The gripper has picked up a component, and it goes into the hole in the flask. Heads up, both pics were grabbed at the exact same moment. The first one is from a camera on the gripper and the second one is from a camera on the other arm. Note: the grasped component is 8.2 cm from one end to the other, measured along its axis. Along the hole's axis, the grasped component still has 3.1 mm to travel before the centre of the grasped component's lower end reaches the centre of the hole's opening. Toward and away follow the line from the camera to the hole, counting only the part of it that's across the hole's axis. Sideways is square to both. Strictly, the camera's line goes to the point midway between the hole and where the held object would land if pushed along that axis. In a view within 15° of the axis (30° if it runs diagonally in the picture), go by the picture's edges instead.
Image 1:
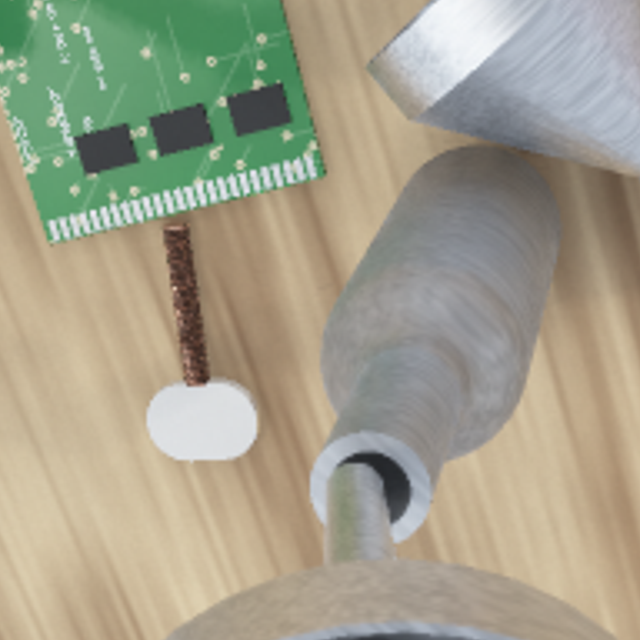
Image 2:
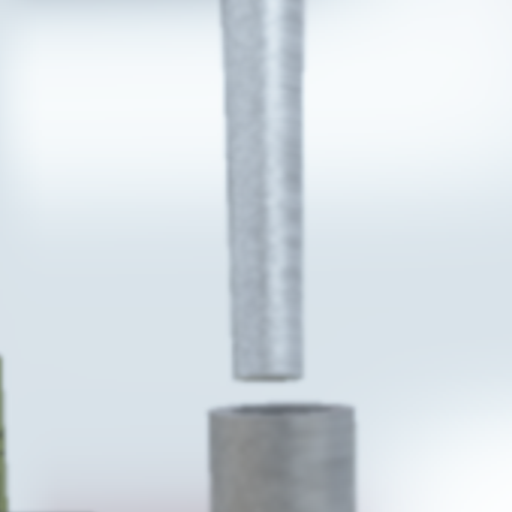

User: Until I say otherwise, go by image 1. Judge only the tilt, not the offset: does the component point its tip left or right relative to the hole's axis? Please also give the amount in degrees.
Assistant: left, 10.5°
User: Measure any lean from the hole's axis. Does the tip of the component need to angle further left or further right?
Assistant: Further right
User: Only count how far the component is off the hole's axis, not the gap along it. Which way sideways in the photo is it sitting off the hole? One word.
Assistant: left
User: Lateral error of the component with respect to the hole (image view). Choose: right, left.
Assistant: Left
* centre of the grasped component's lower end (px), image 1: x=354, y=490
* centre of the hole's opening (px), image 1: x=370, y=490
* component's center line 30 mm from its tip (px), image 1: x=364, y=607
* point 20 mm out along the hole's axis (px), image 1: x=340, y=562
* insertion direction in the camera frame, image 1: [0.19, -0.51, 0.84]
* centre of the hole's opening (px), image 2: x=281, y=409
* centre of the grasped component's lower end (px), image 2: x=268, y=378
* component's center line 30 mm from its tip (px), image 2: x=263, y=62
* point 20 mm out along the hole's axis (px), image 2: x=277, y=196
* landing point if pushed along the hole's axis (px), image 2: x=268, y=411
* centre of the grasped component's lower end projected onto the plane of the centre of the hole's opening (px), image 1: x=358, y=480
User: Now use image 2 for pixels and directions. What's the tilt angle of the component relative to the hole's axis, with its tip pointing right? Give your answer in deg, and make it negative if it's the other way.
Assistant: -0.3
